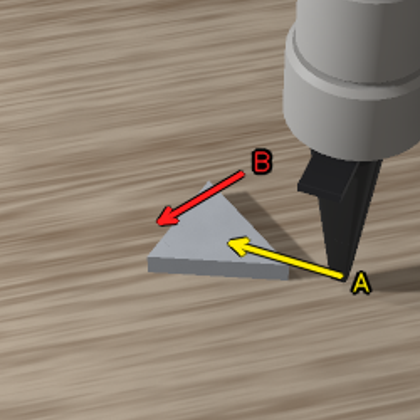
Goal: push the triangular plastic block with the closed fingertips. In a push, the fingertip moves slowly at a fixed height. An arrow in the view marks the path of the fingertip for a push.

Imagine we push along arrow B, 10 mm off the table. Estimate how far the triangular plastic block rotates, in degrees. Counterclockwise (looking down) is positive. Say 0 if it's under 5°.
52
